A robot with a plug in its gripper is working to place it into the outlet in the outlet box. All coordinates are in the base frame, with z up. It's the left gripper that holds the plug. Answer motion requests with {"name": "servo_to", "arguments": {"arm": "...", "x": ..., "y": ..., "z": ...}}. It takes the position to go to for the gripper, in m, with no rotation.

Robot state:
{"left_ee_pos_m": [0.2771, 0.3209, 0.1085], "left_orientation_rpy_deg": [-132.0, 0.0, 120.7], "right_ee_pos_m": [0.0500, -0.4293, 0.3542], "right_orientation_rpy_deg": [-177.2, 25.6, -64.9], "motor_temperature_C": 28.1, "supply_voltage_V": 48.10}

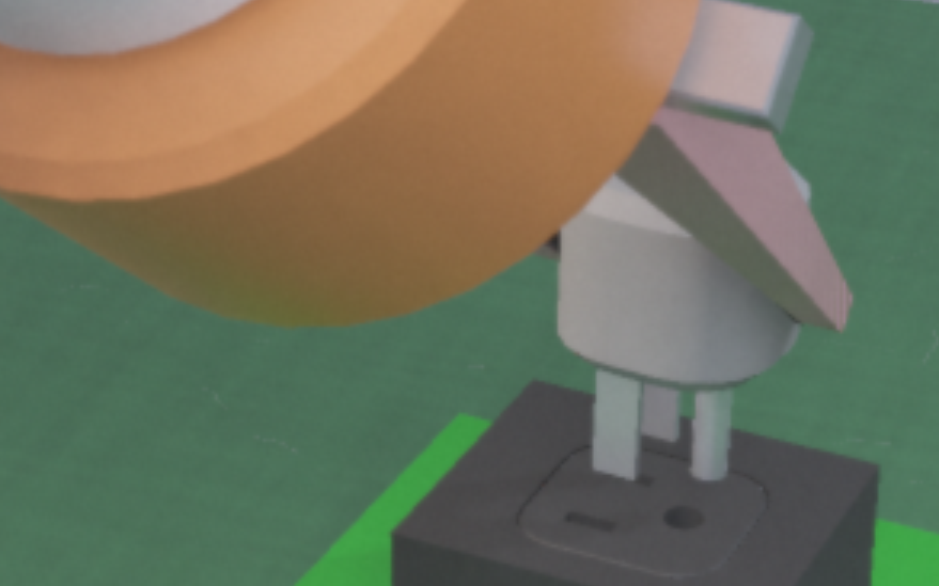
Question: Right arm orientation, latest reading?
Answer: [-177.2, 25.6, -64.9]
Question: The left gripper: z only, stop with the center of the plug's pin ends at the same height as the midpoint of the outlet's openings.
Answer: {"name": "servo_to", "arguments": {"arm": "left", "x": 0.2771, "y": 0.3209, "z": 0.1030}}
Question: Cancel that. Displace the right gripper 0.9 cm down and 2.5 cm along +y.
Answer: {"name": "servo_to", "arguments": {"arm": "right", "x": 0.0500, "y": -0.4043, "z": 0.3452}}
